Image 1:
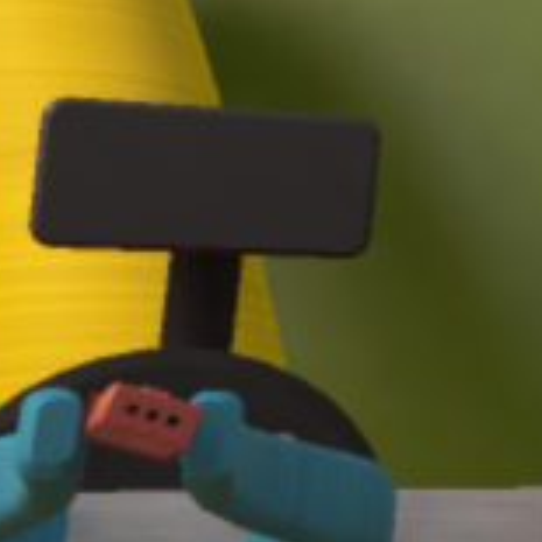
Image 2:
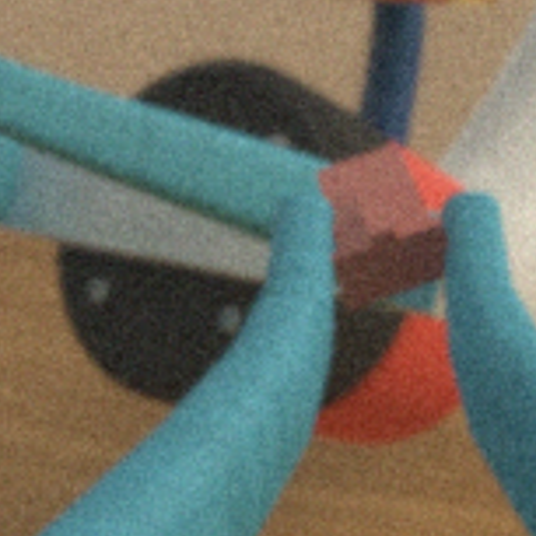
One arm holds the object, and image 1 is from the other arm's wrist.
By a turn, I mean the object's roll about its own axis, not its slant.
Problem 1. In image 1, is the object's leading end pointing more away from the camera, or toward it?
toward
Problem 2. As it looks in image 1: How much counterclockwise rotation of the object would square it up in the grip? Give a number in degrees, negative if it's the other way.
17
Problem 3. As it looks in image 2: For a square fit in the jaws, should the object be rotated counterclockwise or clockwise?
clockwise
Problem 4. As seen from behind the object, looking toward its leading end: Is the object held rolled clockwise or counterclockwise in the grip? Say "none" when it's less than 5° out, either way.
counterclockwise
